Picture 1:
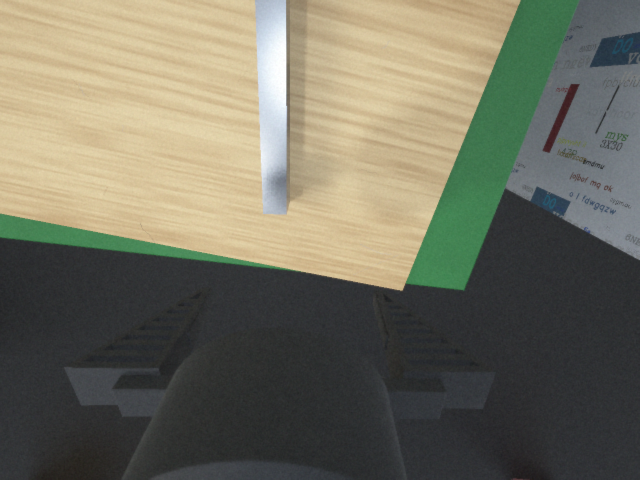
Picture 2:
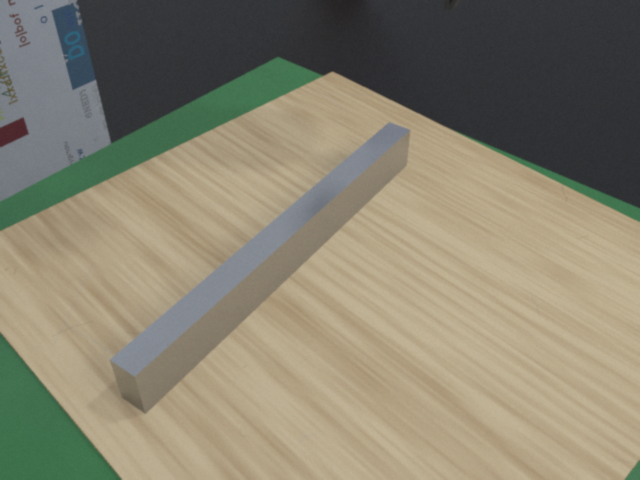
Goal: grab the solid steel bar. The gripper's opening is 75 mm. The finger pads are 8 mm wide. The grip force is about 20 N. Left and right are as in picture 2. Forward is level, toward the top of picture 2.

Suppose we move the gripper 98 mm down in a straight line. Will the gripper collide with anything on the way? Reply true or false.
false
